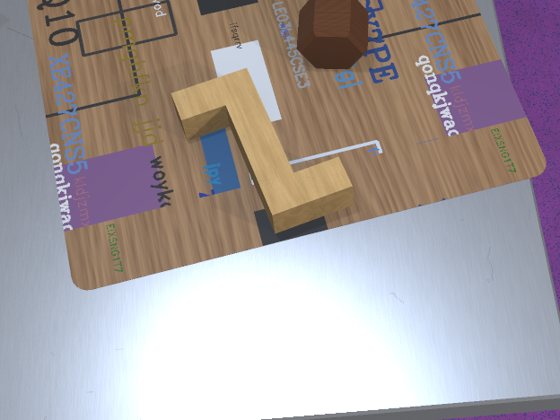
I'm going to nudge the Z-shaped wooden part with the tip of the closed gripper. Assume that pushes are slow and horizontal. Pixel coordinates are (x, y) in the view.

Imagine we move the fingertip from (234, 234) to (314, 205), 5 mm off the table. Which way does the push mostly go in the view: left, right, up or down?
right

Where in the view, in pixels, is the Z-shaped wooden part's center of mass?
(260, 148)

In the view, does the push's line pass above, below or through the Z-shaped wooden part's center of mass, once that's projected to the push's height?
Below it

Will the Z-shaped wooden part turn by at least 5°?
Yes
